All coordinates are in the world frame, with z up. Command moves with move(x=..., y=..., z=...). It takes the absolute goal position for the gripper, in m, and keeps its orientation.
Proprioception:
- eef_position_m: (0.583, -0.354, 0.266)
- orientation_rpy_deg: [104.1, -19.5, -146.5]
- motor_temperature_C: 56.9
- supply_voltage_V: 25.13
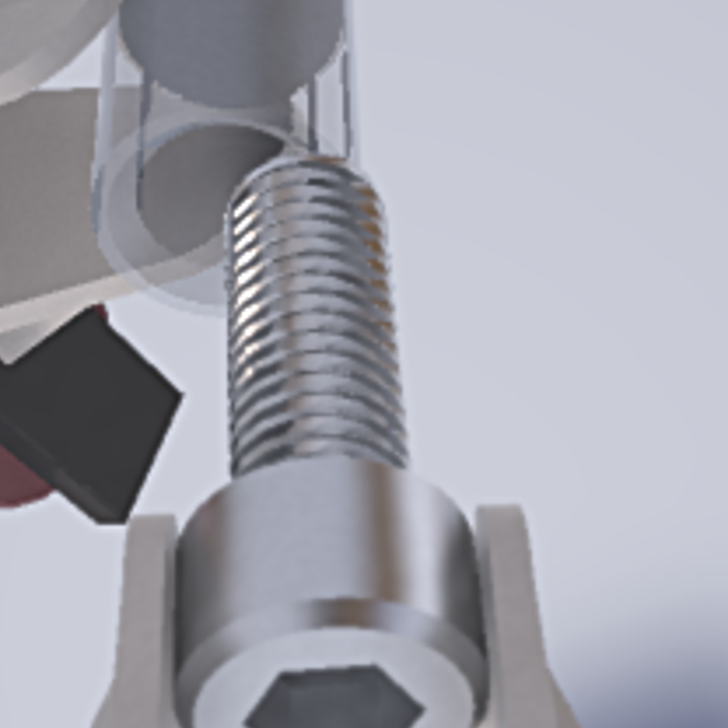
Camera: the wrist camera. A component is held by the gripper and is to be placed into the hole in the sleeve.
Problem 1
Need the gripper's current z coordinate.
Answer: 0.266
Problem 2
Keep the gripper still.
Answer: move(x=0.583, y=-0.354, z=0.266)
